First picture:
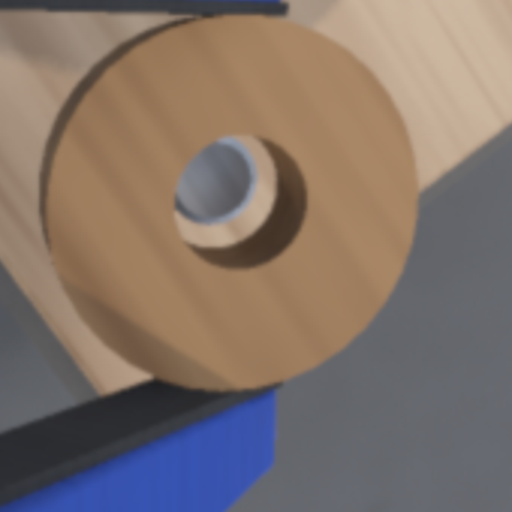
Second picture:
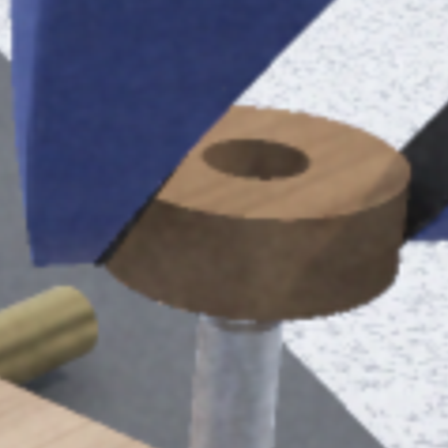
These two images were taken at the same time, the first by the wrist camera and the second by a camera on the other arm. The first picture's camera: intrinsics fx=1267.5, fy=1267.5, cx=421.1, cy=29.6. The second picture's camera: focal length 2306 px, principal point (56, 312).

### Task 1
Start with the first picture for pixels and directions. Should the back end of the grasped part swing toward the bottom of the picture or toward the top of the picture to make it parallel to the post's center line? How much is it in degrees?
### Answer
0.0°
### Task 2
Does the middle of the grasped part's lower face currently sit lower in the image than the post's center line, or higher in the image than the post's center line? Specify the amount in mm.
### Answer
Higher, 0.2 mm
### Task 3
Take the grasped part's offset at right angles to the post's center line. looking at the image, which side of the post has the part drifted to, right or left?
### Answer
left
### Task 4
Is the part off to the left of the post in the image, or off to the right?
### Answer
It's off to the left.
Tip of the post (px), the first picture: (213, 180)
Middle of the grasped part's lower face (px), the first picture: (216, 186)
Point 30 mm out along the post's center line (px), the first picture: (301, 234)
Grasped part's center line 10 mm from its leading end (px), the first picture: (241, 202)
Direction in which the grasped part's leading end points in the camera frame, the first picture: [-0.35, -0.01, 0.94]
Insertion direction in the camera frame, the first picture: [-0.34, -0.01, 0.94]
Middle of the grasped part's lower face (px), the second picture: (247, 258)
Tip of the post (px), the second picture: (242, 308)
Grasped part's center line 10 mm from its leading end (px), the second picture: (256, 159)
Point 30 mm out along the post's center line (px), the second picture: (267, 8)
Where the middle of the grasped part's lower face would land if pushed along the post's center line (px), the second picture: (243, 312)
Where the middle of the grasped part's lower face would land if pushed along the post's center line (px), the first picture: (203, 178)
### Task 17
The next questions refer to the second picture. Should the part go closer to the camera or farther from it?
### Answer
Farther
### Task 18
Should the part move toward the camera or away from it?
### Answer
away
